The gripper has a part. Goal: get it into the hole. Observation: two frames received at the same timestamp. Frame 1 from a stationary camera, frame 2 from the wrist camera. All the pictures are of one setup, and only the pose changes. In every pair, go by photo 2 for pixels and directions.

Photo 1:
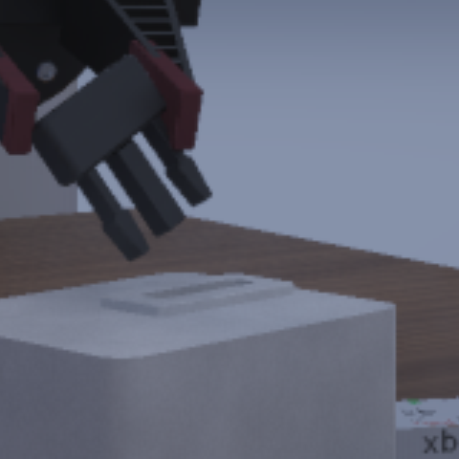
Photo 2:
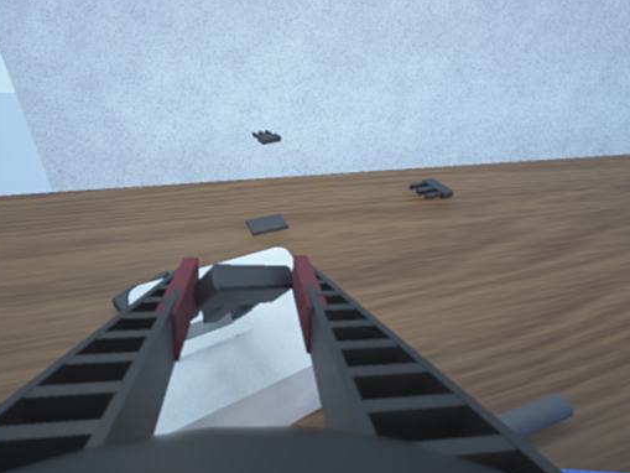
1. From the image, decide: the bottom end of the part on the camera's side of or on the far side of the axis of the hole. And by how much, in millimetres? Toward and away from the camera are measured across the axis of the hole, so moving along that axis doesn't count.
4.7 mm to the camera's side

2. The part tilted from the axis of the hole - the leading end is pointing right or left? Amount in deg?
28° left

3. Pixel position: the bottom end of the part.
(208, 316)

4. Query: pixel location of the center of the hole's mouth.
(200, 327)

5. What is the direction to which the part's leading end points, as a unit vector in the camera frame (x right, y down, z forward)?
[-0.59, 0.60, 0.54]

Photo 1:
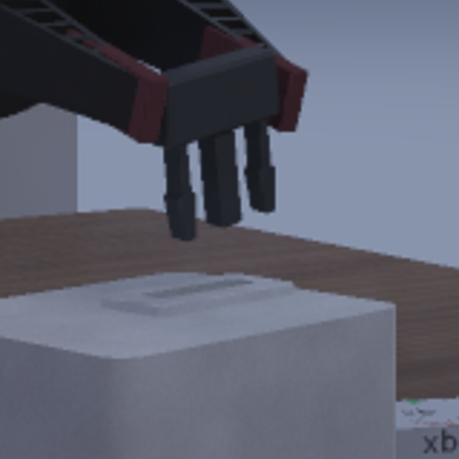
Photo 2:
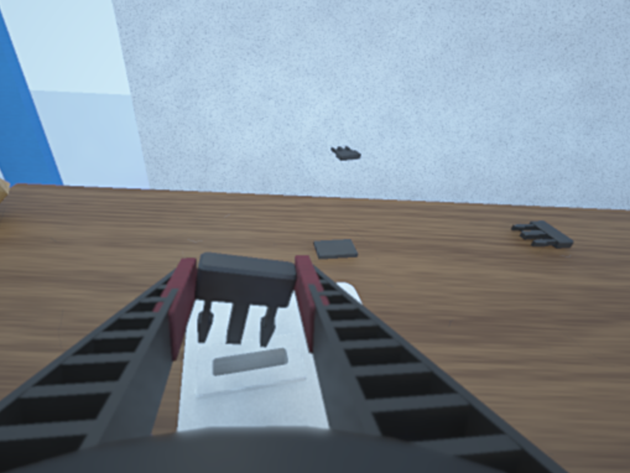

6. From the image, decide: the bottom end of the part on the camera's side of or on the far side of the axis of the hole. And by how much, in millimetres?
1.4 mm to the far side

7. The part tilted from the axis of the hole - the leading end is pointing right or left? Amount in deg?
11° left

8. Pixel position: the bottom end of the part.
(233, 338)

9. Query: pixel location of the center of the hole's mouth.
(250, 361)

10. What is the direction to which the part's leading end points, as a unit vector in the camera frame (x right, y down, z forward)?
[-0.22, 0.89, 0.40]

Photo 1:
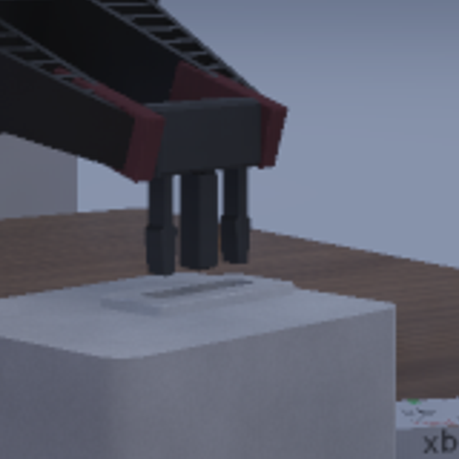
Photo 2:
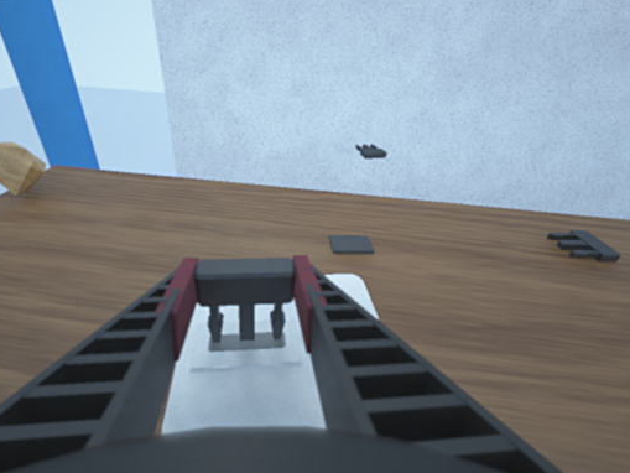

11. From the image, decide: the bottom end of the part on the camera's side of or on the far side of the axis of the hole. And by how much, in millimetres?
0.0 mm

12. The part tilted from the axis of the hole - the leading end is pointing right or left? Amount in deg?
0°

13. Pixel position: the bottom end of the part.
(247, 334)

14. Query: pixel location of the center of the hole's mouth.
(247, 341)

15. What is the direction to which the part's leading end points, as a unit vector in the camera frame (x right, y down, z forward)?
[-0.05, 0.87, 0.50]

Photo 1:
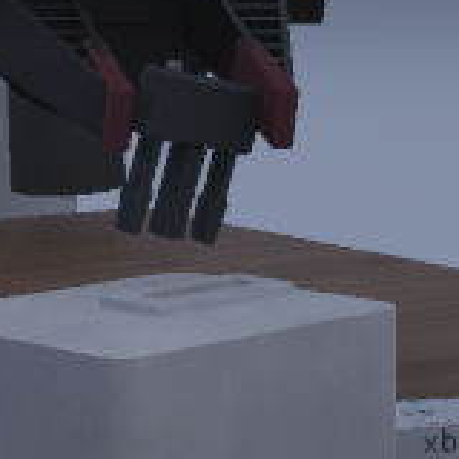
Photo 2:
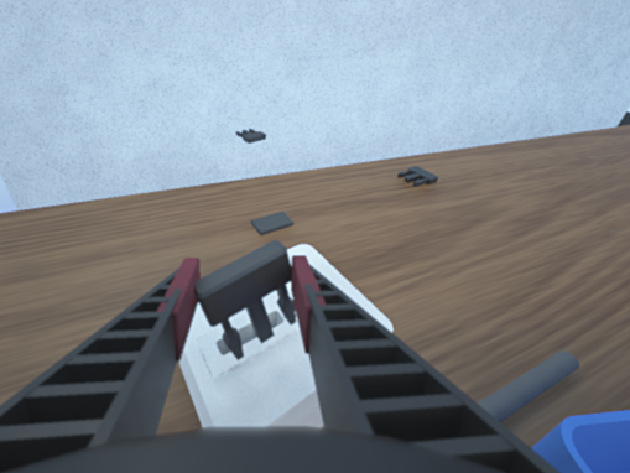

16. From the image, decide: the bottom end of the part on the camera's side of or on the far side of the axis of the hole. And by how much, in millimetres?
8.4 mm to the camera's side

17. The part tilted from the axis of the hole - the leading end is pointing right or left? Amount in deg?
15° right

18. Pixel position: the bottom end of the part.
(265, 335)

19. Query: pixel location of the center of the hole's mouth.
(251, 331)

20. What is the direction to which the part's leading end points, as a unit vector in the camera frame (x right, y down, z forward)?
[0.20, 0.86, 0.46]

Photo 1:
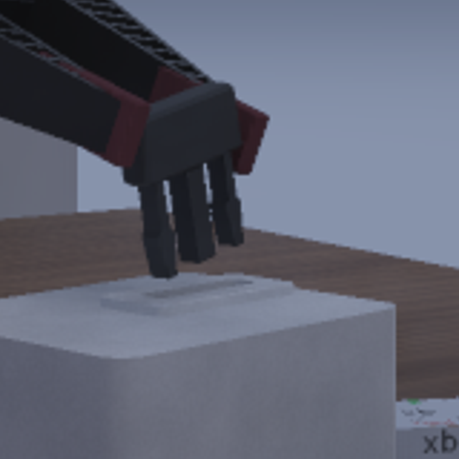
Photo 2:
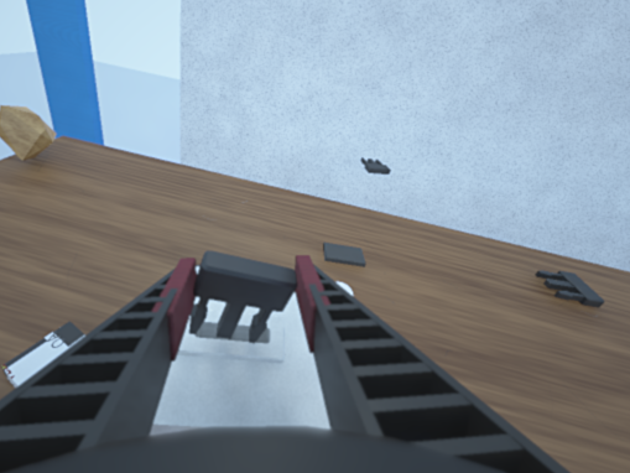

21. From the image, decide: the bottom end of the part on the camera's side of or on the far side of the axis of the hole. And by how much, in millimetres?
3.7 mm to the camera's side

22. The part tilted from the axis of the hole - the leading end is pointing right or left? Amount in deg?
11° left

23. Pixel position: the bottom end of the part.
(223, 331)

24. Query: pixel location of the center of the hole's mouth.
(233, 332)

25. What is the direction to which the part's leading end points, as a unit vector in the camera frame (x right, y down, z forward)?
[-0.36, 0.81, 0.47]

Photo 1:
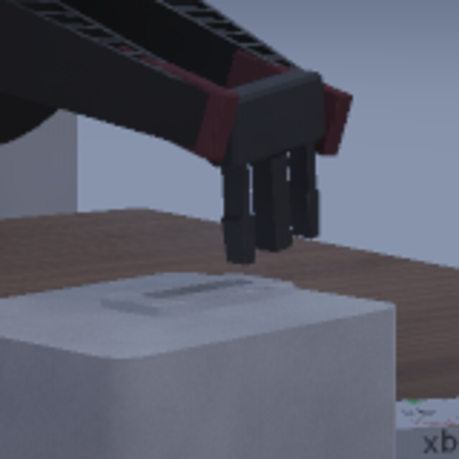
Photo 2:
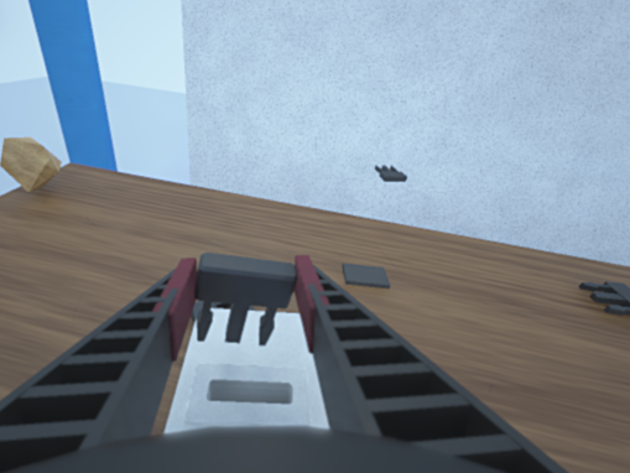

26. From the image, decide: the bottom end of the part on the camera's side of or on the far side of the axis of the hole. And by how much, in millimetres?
14.4 mm to the far side

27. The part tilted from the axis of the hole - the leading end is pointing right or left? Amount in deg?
8° left

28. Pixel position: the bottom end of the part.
(232, 337)

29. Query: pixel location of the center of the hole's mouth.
(250, 391)

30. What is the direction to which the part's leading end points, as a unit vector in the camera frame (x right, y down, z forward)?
[-0.24, 0.87, 0.43]
